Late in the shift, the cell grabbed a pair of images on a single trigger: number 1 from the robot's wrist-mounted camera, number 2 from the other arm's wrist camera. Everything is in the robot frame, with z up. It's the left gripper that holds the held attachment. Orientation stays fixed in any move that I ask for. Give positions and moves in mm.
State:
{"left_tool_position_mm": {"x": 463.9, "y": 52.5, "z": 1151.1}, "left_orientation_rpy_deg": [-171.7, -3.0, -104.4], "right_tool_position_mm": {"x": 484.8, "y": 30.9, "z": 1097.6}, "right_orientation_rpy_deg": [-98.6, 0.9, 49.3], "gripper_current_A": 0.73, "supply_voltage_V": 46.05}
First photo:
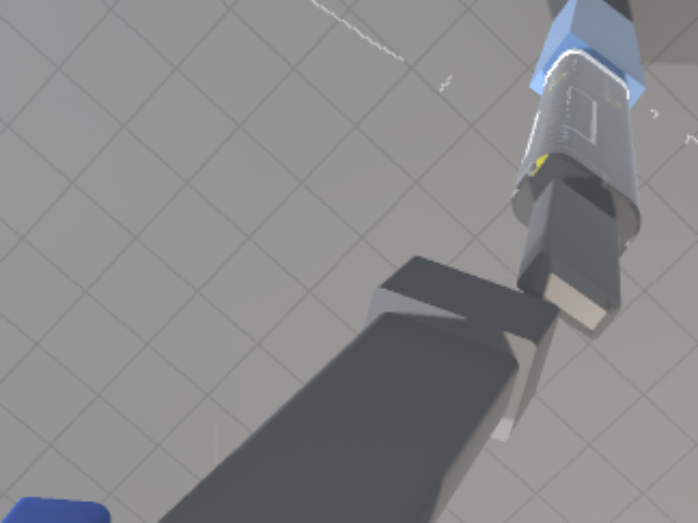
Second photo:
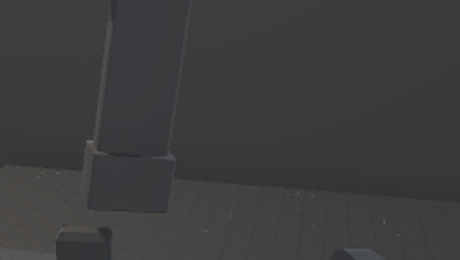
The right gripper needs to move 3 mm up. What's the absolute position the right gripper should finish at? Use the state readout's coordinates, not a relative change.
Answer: {"x": 484.8, "y": 30.9, "z": 1100.6}
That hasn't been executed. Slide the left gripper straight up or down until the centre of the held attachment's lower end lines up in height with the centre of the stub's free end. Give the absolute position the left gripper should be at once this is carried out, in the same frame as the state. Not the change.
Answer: {"x": 463.9, "y": 52.5, "z": 1148.6}
